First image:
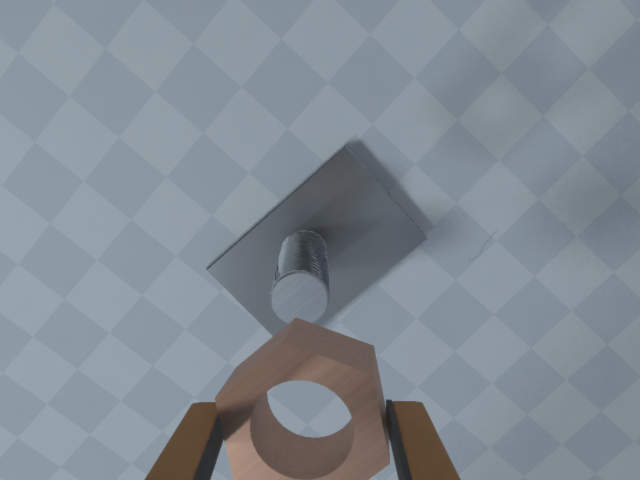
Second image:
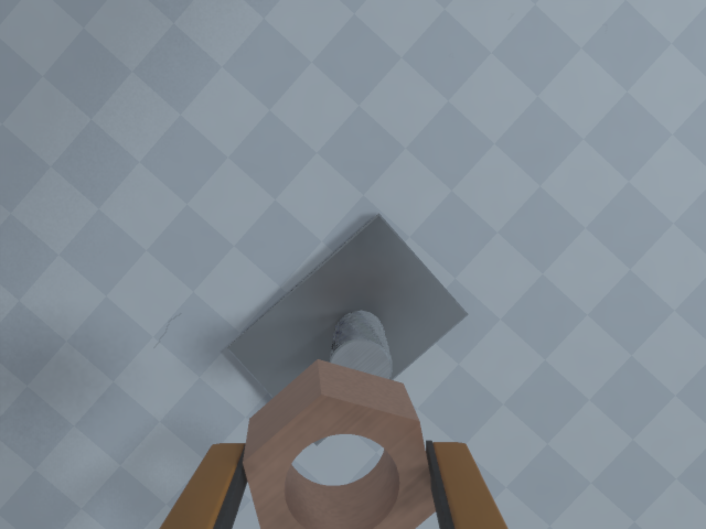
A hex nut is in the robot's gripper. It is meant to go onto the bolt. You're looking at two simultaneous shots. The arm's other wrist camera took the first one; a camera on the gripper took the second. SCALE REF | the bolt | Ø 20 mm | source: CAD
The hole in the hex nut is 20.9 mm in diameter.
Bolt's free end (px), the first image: (299, 299)
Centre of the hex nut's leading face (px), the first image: (312, 394)
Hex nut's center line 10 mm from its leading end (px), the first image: (306, 414)
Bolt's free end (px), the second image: (360, 370)
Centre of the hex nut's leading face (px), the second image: (336, 440)
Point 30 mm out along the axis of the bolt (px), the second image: (360, 402)
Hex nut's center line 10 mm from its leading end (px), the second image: (339, 466)
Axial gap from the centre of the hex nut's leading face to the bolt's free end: 56.3 mm
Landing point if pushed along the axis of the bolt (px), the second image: (342, 369)
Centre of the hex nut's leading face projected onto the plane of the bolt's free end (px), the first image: (315, 300)
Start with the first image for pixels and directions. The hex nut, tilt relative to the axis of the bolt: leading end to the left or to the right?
Right
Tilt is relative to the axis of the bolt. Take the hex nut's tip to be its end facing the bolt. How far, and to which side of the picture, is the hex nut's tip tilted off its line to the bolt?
6° to the right
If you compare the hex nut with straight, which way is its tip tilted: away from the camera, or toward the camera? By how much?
Away from the camera, 7 degrees
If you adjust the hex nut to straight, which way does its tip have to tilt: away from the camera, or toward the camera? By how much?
Toward the camera, 7 degrees
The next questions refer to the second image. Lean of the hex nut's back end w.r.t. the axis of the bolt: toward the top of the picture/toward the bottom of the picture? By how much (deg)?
8° down
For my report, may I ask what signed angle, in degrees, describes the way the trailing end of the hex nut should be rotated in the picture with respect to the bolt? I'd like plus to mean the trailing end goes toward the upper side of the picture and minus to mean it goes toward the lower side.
+8°
